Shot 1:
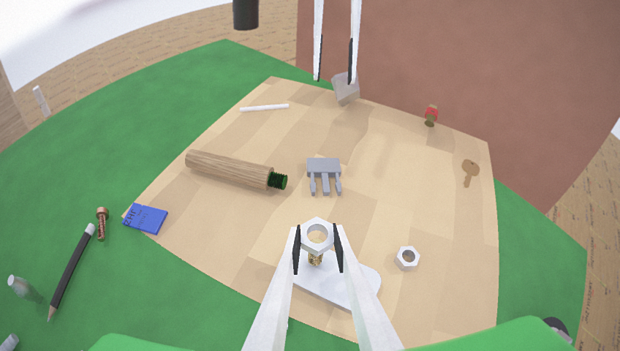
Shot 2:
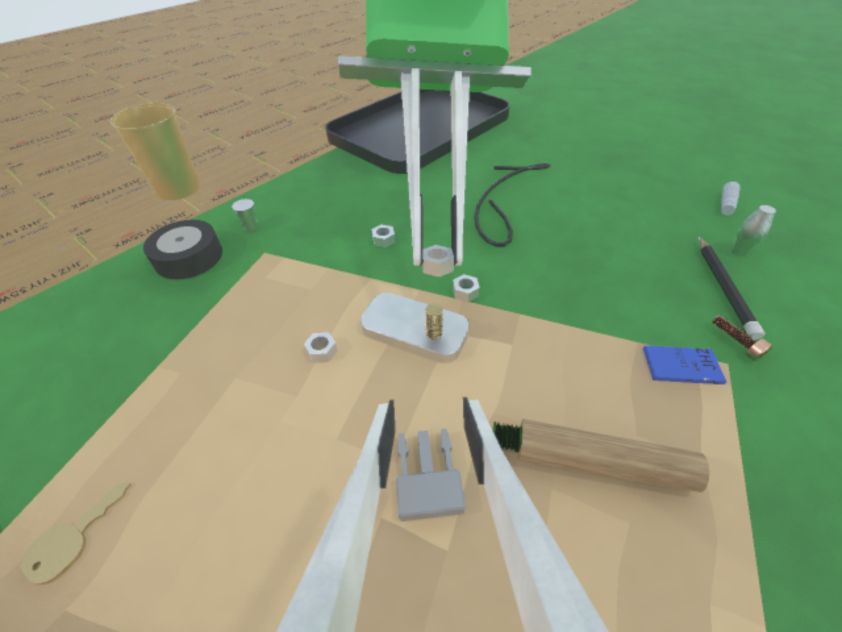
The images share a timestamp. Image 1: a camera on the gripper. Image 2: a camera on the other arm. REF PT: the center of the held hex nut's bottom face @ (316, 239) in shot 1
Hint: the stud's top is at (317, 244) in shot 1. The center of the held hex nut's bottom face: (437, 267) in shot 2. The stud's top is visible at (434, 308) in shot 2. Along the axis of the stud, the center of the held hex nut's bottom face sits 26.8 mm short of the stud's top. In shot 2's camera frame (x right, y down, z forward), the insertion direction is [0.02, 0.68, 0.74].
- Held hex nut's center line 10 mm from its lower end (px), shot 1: (317, 233)
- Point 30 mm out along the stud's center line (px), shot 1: (320, 222)
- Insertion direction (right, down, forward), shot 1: [-0.06, 0.69, 0.72]
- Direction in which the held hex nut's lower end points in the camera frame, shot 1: [-0.04, 0.58, 0.82]
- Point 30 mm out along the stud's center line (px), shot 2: (434, 275)
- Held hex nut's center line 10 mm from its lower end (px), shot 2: (437, 254)
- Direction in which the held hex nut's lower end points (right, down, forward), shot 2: [0.00, 0.77, 0.63]
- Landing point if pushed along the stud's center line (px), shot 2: (436, 297)
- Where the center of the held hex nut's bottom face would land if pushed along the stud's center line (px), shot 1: (313, 258)

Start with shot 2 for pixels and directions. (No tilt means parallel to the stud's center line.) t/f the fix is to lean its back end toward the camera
true

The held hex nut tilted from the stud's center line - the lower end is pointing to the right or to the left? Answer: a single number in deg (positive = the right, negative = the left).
0

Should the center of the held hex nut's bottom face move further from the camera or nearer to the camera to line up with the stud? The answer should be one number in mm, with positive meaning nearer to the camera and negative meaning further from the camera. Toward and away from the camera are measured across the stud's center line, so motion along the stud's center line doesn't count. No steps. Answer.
11.1

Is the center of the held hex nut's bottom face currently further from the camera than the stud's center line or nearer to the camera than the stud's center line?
Further

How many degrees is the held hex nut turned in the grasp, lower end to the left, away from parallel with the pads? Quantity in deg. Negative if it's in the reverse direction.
-4

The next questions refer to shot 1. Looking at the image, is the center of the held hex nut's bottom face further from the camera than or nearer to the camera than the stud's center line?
Nearer

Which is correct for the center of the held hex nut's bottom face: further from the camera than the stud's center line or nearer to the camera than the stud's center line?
Nearer
